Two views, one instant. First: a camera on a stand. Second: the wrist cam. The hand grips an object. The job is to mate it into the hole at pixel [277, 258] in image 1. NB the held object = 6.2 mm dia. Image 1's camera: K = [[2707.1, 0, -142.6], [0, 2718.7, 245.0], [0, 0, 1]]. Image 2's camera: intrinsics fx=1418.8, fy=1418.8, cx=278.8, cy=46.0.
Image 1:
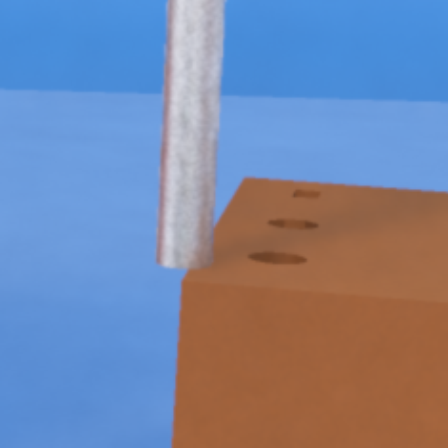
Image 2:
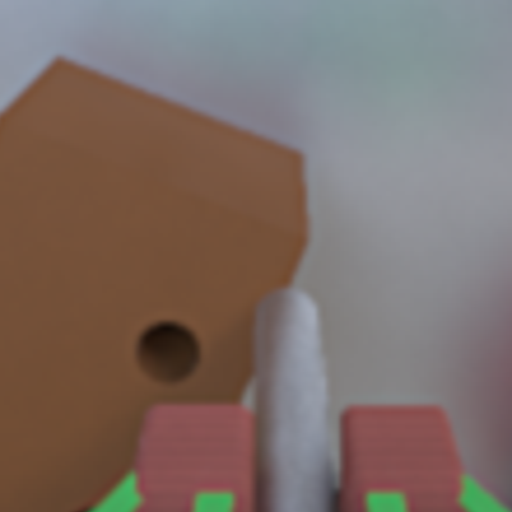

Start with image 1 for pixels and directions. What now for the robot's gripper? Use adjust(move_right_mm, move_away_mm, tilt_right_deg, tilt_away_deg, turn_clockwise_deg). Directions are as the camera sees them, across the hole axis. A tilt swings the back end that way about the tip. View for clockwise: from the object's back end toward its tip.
adjust(10.2, 6.8, 1, 1, 0)
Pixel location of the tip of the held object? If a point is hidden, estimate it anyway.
[183, 262]
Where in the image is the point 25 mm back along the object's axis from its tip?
[194, 35]
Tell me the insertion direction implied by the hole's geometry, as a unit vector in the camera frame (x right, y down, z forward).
[-0.03, 0.98, 0.20]
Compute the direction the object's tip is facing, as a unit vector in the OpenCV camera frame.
[-0.02, 0.98, 0.21]
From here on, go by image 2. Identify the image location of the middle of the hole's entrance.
[167, 352]
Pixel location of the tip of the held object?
[286, 318]
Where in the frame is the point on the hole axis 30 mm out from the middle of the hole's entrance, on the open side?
[138, 488]
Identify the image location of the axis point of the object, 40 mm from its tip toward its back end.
[296, 502]
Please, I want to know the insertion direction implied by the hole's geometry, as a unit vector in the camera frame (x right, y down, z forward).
[0.00, -0.14, 0.99]
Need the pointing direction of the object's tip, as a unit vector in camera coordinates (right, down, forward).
[-0.01, -0.14, 0.99]
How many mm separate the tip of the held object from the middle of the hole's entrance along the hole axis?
0.2 mm
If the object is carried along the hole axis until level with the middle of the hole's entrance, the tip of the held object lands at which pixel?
[286, 318]
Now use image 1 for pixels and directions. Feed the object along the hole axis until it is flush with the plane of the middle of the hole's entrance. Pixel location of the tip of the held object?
[183, 264]
